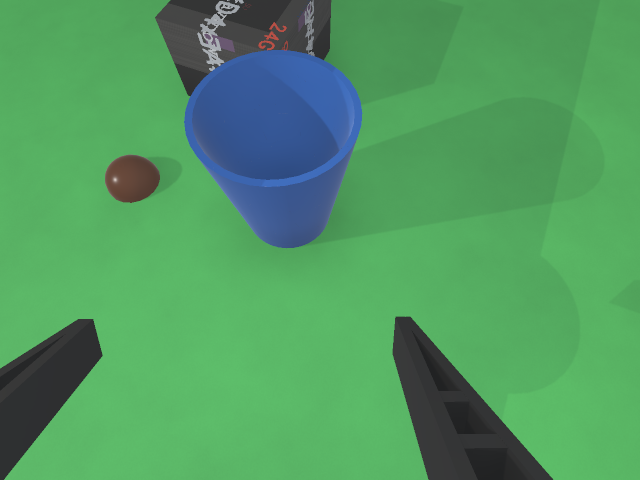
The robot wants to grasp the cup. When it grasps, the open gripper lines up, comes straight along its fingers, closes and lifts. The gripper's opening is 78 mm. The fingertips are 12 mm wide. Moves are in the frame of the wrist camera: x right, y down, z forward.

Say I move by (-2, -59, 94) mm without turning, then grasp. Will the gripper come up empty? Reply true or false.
false

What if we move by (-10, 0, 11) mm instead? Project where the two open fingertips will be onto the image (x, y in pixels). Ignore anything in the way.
(86, 327) and (352, 325)

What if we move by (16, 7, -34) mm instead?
(68, 432) and (528, 427)

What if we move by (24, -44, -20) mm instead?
(152, 152) and (525, 150)

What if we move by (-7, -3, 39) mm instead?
(144, 300) and (354, 298)

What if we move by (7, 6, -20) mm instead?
(74, 393) and (449, 390)

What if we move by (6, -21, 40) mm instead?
(178, 253) and (388, 252)

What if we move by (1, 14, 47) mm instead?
(173, 342) and (372, 340)
